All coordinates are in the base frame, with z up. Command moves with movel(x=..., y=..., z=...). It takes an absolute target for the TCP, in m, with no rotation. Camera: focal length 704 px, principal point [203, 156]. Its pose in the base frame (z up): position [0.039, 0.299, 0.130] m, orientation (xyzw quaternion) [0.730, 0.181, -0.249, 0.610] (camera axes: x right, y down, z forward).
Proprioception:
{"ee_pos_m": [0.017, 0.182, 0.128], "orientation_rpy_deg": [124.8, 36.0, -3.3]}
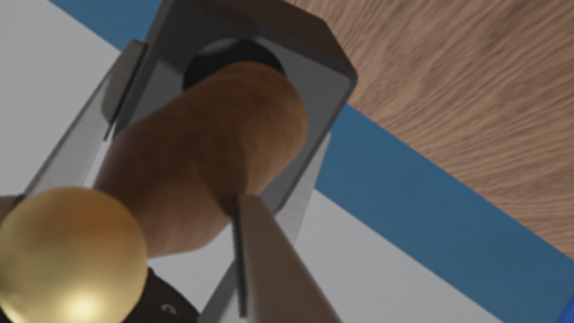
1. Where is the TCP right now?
[0.017, 0.182, 0.128]
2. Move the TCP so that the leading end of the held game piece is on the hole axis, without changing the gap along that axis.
movel(x=0.014, y=0.182, z=0.130)
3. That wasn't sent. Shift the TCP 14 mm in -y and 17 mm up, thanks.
movel(x=0.017, y=0.168, z=0.145)
